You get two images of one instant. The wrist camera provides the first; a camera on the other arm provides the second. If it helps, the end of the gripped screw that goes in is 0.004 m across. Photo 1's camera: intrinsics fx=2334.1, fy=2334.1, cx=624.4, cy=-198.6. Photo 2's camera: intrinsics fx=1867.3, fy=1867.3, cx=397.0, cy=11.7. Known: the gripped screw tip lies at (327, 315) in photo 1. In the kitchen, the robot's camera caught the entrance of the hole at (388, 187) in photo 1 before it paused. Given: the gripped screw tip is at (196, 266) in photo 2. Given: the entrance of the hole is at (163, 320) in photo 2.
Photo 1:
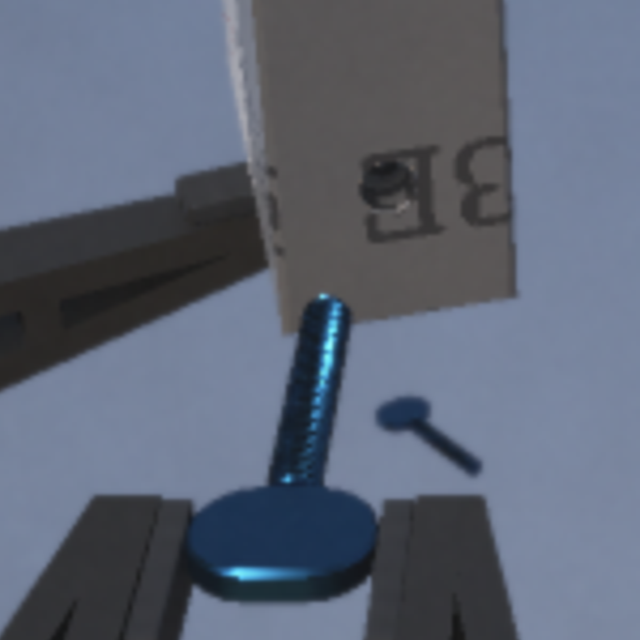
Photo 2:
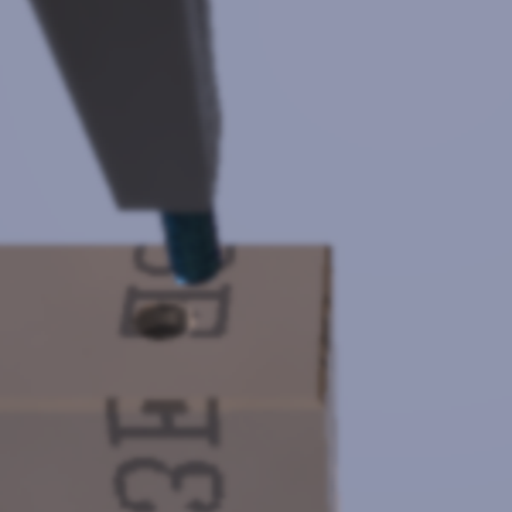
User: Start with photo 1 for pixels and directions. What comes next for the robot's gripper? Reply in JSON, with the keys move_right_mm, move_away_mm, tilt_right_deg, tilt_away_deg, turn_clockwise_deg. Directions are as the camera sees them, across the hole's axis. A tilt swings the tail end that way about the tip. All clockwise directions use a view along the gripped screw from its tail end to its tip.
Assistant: {"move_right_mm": 7.1, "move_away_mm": -2.8, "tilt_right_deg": 14, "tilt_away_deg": 4, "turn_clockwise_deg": 0}
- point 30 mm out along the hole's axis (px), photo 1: (455, 414)
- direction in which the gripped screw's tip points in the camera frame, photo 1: [0.00, -0.37, 0.93]
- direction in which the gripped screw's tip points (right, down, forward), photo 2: [0.02, 0.71, 0.71]
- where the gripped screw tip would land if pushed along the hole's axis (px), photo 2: (204, 376)
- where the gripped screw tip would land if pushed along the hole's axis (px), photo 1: (310, 240)
